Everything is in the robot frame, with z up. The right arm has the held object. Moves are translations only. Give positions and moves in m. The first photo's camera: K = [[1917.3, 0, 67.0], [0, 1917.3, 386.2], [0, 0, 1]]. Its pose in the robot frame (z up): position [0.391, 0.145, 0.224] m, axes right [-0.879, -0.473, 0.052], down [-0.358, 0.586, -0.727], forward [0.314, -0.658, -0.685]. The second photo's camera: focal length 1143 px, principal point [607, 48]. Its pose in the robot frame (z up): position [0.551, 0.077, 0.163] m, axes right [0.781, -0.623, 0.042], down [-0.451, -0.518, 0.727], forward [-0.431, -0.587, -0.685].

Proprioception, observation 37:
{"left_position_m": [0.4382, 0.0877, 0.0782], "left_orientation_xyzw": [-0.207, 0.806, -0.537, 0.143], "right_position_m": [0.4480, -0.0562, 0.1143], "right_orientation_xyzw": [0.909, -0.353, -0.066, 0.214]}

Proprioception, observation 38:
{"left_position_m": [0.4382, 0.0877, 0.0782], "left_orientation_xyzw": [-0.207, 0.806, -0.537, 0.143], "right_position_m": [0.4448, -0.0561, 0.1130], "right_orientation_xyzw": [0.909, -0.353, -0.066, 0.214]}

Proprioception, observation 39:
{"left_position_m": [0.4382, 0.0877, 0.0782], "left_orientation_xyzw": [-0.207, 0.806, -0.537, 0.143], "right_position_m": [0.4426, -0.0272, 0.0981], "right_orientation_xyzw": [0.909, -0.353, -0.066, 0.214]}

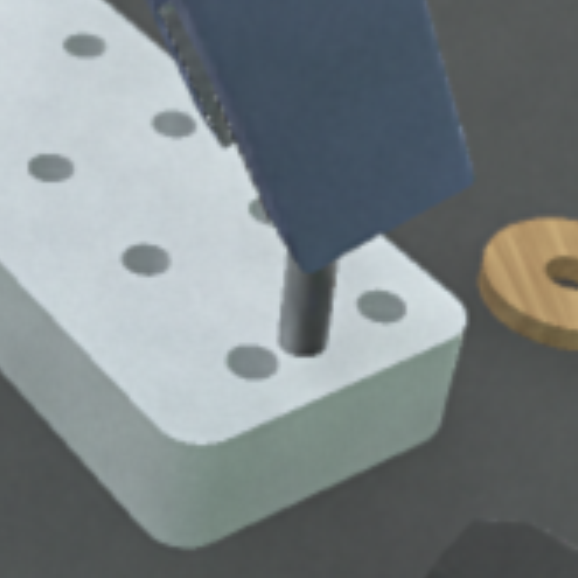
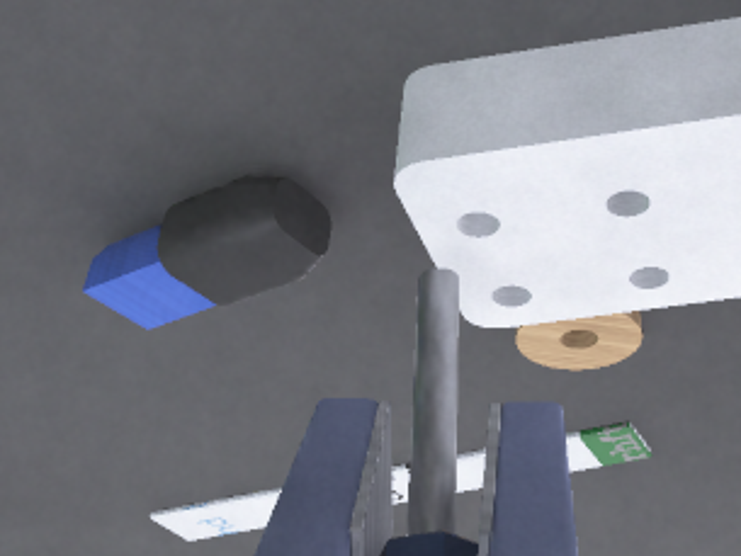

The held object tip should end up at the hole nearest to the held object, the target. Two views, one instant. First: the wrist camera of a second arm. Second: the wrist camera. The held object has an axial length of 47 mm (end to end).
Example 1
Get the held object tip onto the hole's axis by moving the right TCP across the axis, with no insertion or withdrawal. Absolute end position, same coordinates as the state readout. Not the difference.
[0.4490, -0.0286, 0.0981]
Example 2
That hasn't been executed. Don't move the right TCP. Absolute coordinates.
[0.4426, -0.0272, 0.0981]
